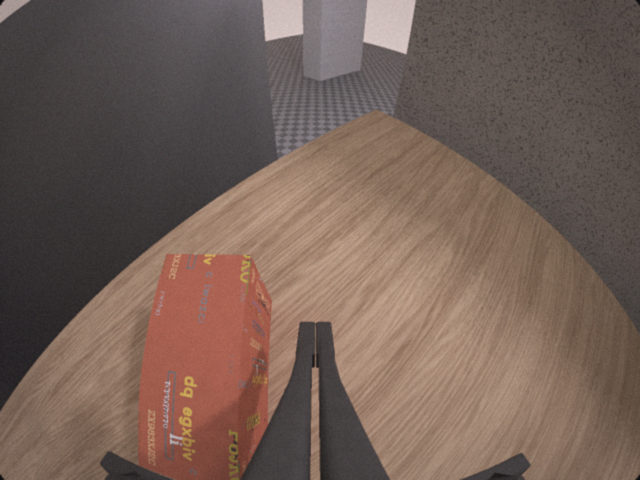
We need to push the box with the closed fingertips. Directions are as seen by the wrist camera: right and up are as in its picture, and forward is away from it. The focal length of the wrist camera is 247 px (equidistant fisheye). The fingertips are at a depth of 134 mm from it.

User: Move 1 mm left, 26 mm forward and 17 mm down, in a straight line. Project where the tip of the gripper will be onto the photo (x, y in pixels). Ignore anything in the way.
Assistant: (315, 338)

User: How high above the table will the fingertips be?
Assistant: 29 mm

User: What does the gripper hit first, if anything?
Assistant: Nothing

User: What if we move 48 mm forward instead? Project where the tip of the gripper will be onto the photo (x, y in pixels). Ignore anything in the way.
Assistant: (316, 306)

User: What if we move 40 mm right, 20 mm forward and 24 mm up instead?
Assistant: (377, 281)

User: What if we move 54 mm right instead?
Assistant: (406, 324)

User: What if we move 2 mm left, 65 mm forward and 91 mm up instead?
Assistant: (314, 190)
